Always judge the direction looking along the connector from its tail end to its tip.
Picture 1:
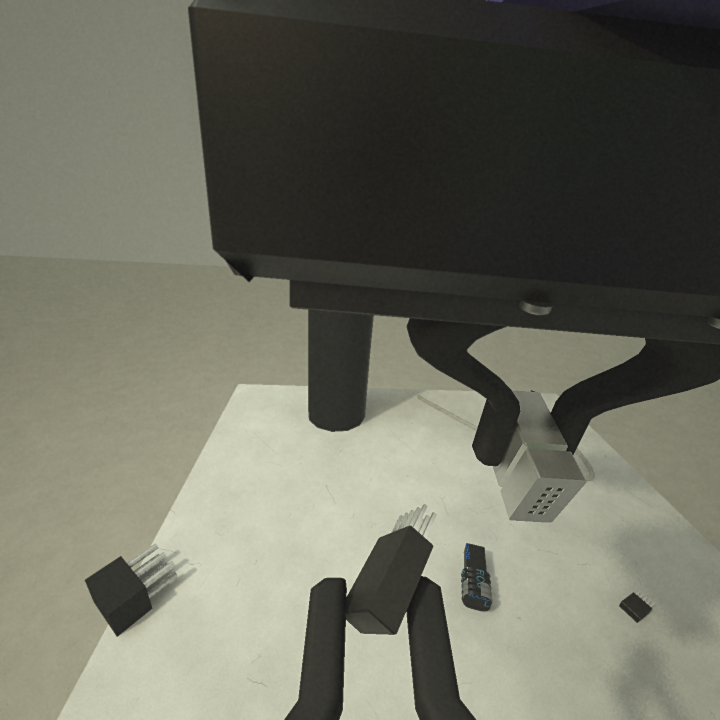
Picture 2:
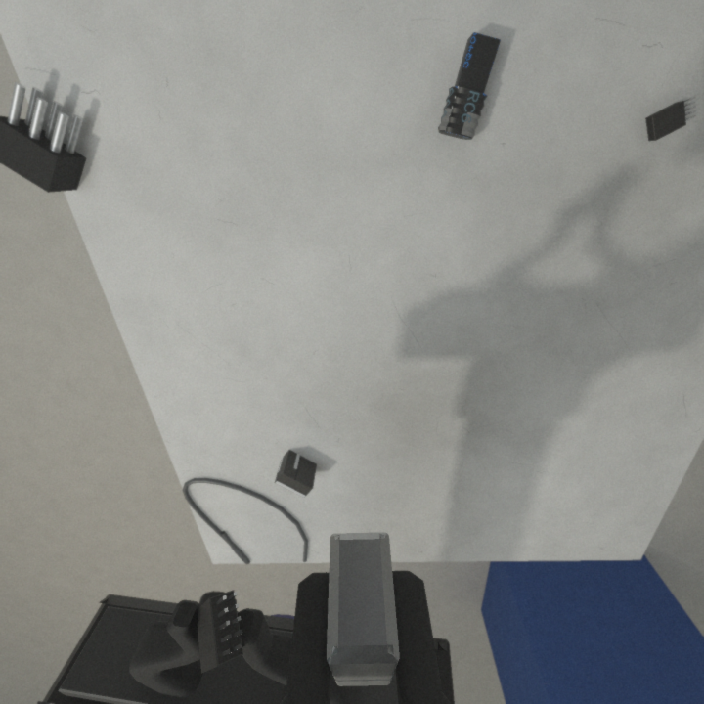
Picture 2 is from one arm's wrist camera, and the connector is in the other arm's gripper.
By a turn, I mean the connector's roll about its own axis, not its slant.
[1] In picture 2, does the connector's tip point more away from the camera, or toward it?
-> Toward
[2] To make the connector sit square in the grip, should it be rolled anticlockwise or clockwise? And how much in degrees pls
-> Anticlockwise, 31°
